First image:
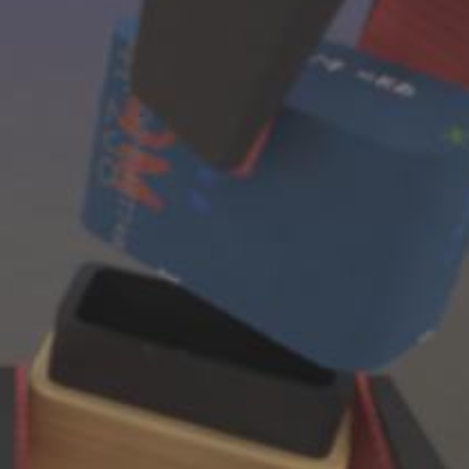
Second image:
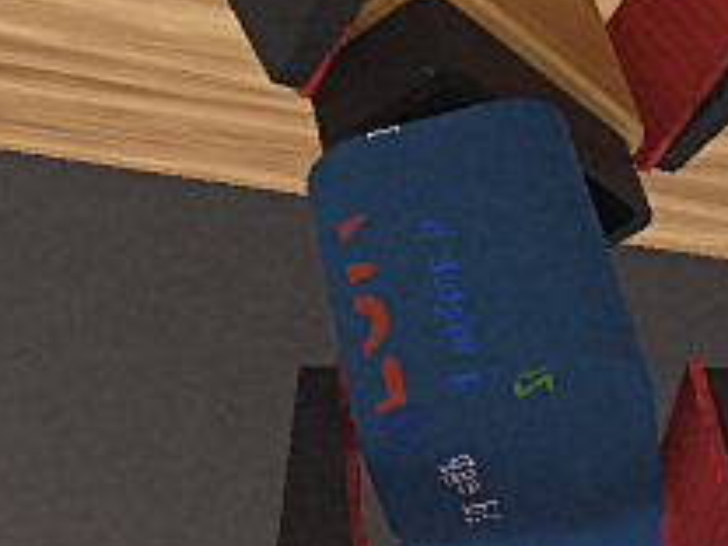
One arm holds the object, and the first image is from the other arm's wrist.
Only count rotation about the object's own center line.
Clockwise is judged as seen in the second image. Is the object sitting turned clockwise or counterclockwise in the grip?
counterclockwise
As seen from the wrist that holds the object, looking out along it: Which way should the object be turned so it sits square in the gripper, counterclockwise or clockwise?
clockwise
